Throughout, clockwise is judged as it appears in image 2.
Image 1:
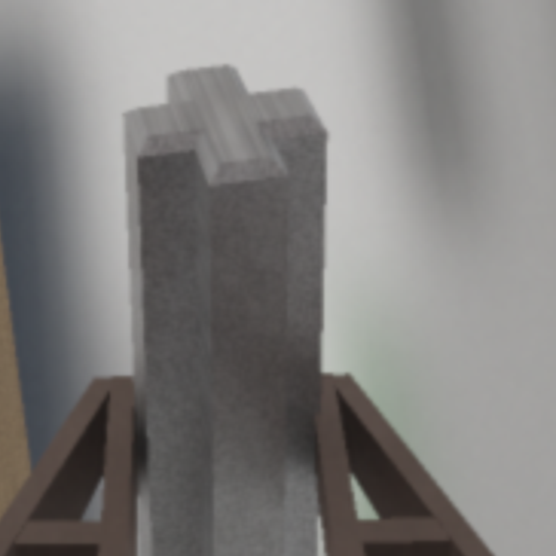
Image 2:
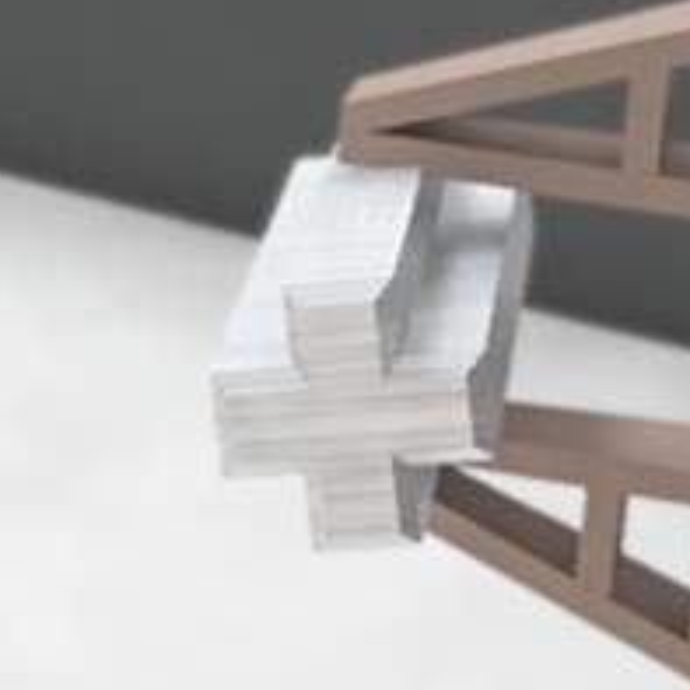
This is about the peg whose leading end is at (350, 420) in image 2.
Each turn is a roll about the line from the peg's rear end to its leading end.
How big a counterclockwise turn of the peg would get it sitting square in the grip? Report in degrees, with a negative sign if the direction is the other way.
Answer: -12.1
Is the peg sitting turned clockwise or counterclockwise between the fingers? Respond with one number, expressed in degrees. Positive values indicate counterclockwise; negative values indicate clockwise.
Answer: 12.1
